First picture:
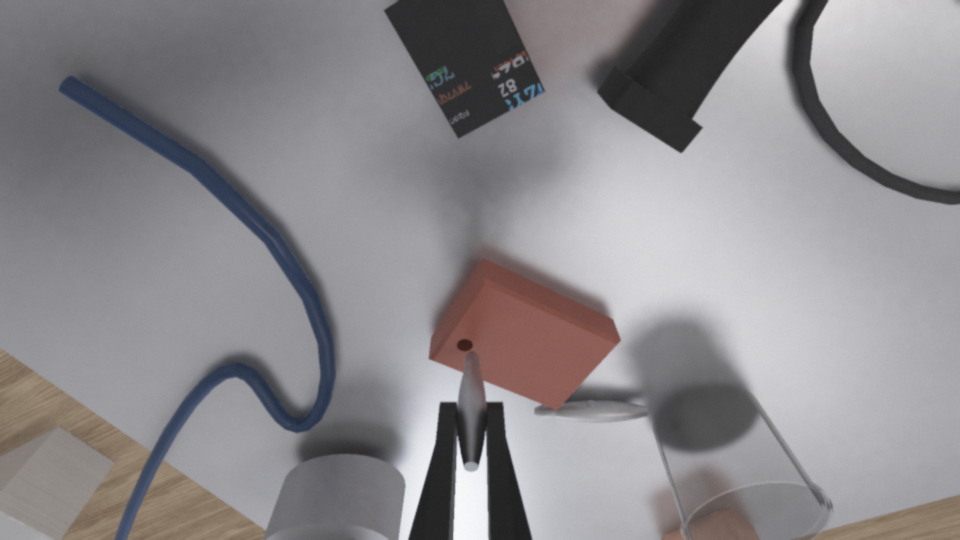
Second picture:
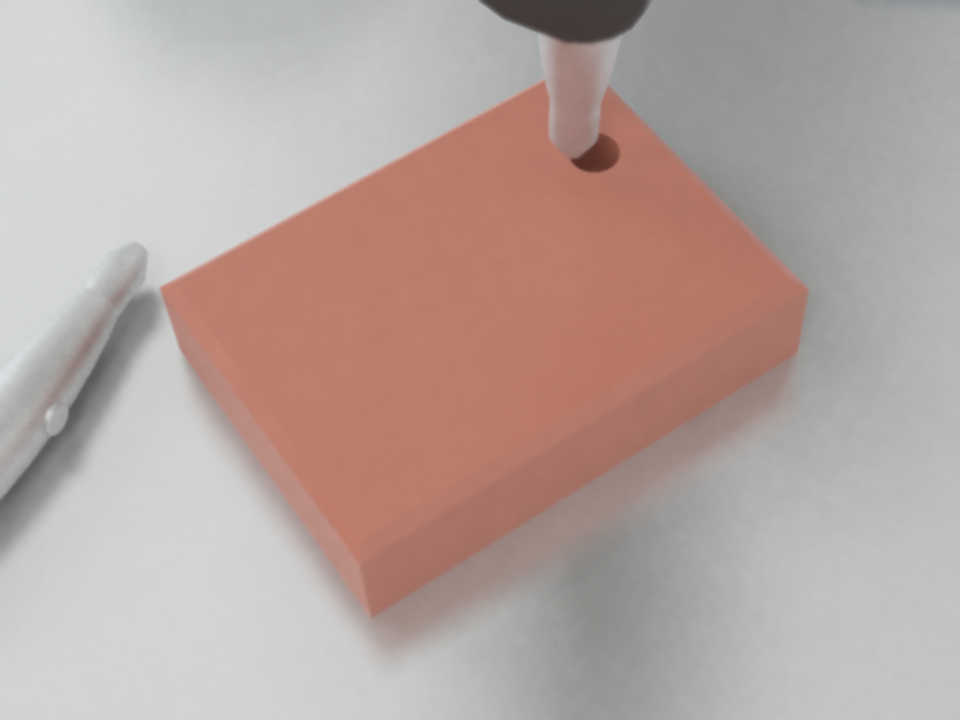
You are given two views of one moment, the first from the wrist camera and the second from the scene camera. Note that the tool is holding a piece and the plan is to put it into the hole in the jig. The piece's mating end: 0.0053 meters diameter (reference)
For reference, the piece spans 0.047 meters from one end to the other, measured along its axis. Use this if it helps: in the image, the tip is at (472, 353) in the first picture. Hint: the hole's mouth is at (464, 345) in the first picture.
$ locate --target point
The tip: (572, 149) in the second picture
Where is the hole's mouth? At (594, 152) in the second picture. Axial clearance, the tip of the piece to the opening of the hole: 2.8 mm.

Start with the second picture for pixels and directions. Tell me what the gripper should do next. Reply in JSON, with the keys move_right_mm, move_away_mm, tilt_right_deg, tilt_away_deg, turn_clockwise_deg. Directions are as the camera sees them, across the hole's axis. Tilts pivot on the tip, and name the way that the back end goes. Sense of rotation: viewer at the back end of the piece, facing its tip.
{"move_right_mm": 2.4, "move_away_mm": 1.9, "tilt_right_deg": -2, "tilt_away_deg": 1, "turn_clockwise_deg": 0}
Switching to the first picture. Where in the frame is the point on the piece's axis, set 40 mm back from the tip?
(471, 447)
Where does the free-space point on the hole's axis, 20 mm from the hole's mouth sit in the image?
(463, 387)
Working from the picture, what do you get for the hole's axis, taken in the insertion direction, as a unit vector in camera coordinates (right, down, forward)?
[0.00, -0.54, 0.84]
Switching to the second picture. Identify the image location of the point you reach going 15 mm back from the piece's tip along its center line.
(578, 56)
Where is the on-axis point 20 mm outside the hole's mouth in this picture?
(595, 24)
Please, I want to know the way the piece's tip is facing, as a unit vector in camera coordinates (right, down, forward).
[0.00, 0.54, 0.84]
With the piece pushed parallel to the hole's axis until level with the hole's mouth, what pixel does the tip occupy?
(572, 166)
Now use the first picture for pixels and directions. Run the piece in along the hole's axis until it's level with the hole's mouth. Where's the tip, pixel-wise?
(472, 348)
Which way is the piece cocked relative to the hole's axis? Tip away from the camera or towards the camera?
away
